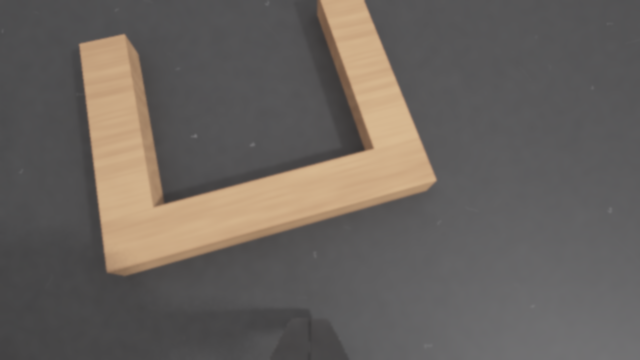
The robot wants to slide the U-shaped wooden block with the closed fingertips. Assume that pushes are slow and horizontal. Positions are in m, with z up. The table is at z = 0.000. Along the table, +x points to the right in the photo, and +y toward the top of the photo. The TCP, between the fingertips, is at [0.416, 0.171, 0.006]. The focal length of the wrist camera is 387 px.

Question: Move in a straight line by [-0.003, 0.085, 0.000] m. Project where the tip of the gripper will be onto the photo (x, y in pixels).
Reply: [304, 105]

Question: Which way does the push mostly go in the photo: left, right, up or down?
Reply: up

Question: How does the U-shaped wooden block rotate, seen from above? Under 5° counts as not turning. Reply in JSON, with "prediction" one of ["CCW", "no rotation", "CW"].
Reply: {"prediction": "CCW"}
